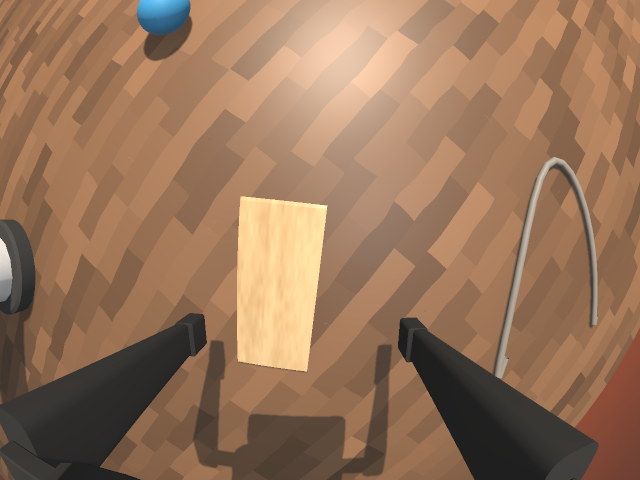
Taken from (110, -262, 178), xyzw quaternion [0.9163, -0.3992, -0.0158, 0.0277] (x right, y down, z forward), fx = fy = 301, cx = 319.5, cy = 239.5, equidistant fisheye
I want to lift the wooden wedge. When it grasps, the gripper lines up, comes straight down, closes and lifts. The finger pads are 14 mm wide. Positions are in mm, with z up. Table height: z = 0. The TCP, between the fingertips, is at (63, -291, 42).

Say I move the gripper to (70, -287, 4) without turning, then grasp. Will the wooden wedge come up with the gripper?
Yes

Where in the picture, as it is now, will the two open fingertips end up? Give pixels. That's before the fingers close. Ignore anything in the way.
(229, 296) and (387, 298)
